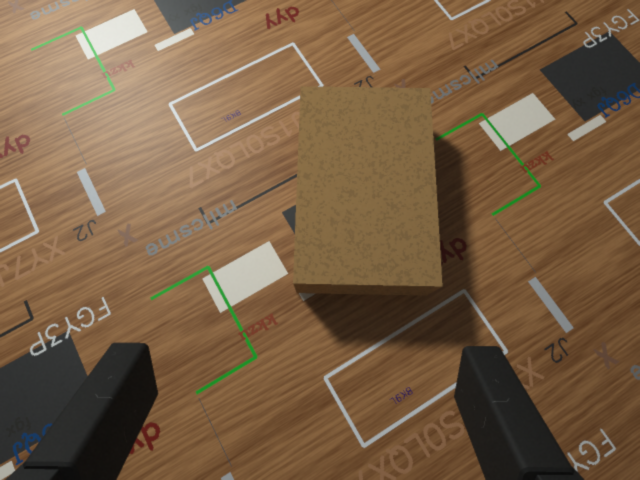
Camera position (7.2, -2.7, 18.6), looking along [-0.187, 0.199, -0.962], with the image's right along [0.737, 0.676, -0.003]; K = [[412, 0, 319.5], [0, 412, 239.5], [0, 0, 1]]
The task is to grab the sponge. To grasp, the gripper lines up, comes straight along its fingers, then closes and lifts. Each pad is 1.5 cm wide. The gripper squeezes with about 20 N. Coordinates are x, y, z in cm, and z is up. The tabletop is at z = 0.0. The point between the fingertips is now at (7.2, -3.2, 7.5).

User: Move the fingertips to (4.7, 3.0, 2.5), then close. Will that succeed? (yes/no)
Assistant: yes

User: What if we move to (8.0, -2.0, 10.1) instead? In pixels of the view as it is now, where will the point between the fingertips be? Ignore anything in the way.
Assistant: (374, 359)

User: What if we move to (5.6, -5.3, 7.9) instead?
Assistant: (199, 393)

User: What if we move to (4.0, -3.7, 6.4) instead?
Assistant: (216, 307)

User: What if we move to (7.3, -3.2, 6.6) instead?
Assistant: (310, 373)

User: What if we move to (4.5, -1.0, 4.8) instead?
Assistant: (296, 262)

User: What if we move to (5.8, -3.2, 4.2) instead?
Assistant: (280, 340)

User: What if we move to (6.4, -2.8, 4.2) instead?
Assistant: (300, 341)

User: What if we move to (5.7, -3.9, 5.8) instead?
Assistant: (255, 352)
